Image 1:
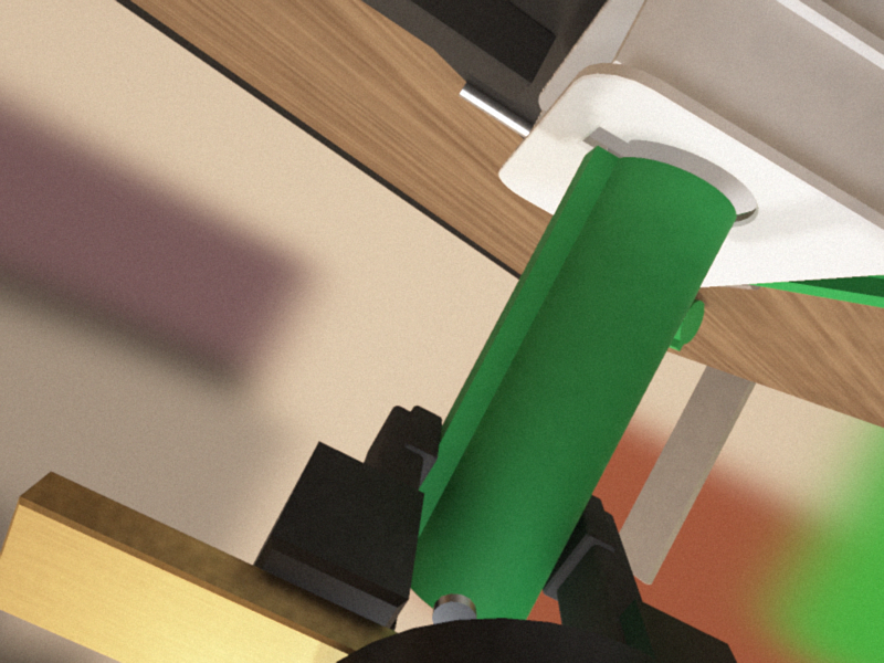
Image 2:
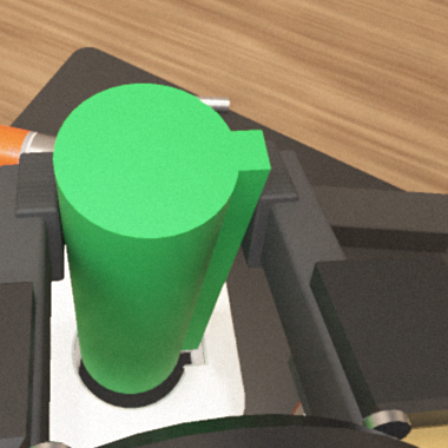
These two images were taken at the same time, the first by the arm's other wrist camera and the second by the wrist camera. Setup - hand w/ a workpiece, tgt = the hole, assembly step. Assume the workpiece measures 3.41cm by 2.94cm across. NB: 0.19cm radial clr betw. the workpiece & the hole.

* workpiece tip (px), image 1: [667, 195]
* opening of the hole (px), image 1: [674, 186]
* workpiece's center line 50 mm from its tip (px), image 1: [559, 399]
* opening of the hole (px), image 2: [130, 349]
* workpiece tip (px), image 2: [130, 341]
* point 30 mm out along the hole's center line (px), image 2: [134, 313]
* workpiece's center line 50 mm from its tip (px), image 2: [136, 272]
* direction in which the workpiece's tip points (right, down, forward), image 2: [-0.06, 0.52, 0.85]
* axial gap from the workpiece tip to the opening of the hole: 1.6 mm
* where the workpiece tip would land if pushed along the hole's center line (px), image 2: [130, 343]
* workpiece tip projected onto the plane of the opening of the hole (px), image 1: [670, 188]

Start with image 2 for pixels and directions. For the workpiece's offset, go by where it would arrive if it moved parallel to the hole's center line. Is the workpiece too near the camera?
No

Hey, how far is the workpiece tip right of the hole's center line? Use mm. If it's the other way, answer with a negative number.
-0.4
